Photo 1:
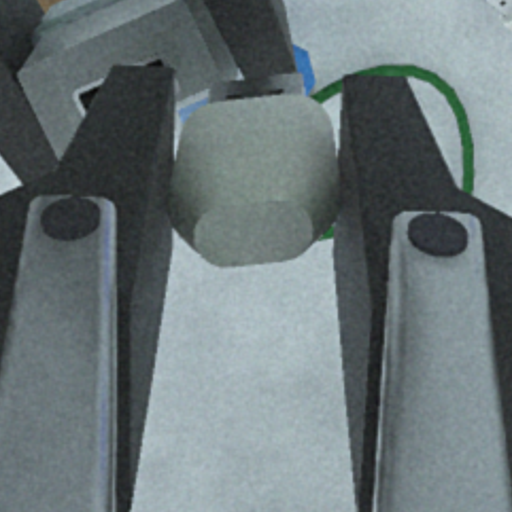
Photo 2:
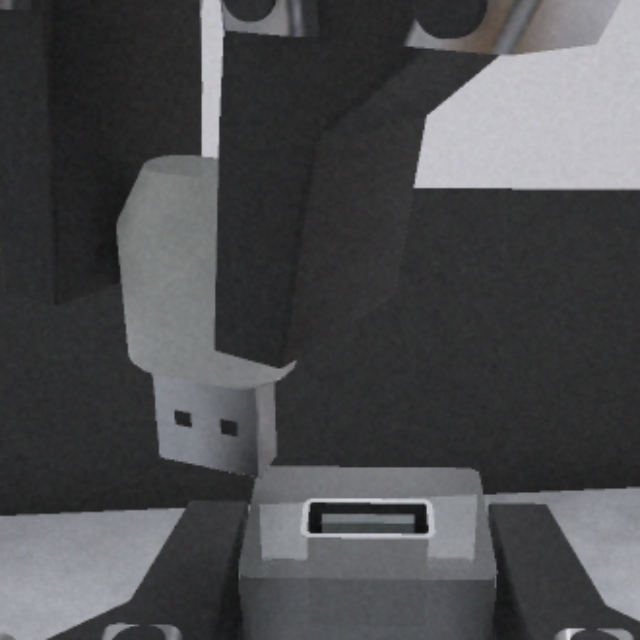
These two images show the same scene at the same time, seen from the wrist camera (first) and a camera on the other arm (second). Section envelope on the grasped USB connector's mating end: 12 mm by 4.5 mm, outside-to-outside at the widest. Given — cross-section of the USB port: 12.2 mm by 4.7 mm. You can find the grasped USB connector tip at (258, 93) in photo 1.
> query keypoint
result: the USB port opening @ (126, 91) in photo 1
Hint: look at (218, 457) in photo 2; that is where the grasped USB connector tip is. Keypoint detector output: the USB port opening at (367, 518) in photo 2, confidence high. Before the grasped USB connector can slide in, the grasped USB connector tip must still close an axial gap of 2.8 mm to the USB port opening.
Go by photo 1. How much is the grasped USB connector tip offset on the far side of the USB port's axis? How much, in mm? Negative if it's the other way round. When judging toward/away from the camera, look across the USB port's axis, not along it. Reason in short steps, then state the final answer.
Photo 1: tip at (258, 93), USB port at (126, 91)
Photo 2: tip at (218, 457), USB port at (367, 518)
Let g be the gap along the axis, d the offset away from photo 1's camera, and s the offset to the right in photo 1
s ≈ 16.9 mm
In photo 1 it looks -5.1 mm out along the axis: 0.41 g + 0.9 d - 0.14 s = -5.1
In photo 2 it looks 6.2 mm out along the axis: 0.77 g + 0.52 d + 0.37 s = 6.2
Solving: g = 2.9 mm, d = -4.3 mm
=> -4.3

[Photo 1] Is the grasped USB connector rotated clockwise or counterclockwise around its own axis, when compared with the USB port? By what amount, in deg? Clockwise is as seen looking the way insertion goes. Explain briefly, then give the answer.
Across its tip, its midline runs from (211, 99) to (304, 88)
Matched to the USB port, that would run from (215, 112) to (300, 75)
So it's rolled about 17° clockwise
=> Clockwise, 17°

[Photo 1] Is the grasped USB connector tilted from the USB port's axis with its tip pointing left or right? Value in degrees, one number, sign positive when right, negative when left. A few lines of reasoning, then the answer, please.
Tip at (258, 93)
30 mm back along its center line: (253, 218)
If it were straight, that would be at (255, 217)
The difference has a component of 1.3 px left
At about 10.21 px/mm, that's 1.3 / 10.21 = 0.1 mm
Its back end leans asin(0.1 / 30) = 0° that way
=> 0

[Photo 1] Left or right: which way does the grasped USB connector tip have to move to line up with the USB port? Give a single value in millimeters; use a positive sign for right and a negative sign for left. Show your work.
Tip at (258, 93), USB port at (126, 91)
Gap along the axis ≈ 2.8 mm
Pushed straight in, it lands at (258, 85)
Its miss has a component of 128.1 px right
Scale that way ≈ 7.59 px/mm
Offset = 128.1 / 7.59 = 16.9 mm
=> -16.9

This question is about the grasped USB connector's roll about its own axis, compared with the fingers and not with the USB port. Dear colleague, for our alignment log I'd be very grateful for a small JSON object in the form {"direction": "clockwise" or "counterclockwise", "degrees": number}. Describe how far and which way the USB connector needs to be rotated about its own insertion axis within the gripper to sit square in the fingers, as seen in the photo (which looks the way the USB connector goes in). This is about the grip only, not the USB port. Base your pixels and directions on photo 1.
{"direction": "clockwise", "degrees": 9}

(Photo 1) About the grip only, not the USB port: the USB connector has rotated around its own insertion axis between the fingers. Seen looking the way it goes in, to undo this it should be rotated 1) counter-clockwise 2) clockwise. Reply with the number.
2
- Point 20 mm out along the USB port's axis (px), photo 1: (100, 163)
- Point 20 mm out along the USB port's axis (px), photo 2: (368, 346)
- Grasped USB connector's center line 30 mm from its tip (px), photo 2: (202, 195)
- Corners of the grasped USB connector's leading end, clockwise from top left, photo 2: (178, 435), (277, 455), (260, 480), (158, 458)
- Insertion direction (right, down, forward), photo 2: [0.00, 0.93, 0.36]
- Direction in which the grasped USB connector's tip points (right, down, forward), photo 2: [-0.01, 0.93, 0.36]
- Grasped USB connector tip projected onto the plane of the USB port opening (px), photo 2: (219, 478)

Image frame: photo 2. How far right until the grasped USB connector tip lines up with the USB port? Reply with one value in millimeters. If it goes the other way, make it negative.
15.5
